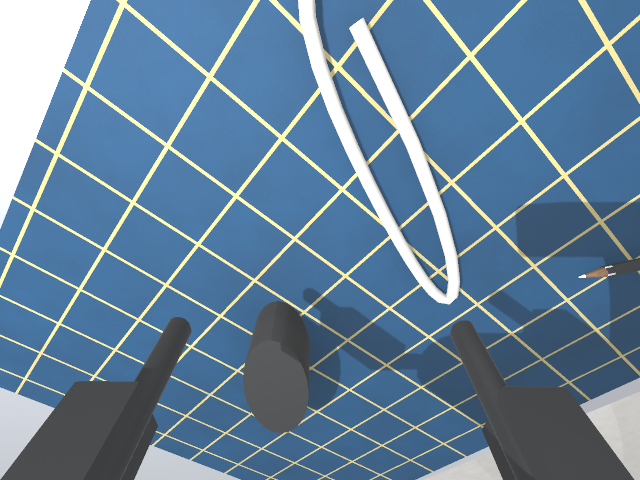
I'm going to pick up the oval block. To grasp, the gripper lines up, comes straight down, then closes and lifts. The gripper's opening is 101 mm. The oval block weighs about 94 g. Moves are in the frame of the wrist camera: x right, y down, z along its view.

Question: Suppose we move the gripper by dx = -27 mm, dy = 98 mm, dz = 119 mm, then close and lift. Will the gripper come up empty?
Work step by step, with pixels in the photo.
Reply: Open fingertips: (220, 409) and (350, 411)
Their height above the table: 16 mm
Way in: clear.
The fingers overlap it by 17 mm from their tips.
They only catch its edge, so the first finger pushes it aside.
Answer: Yes
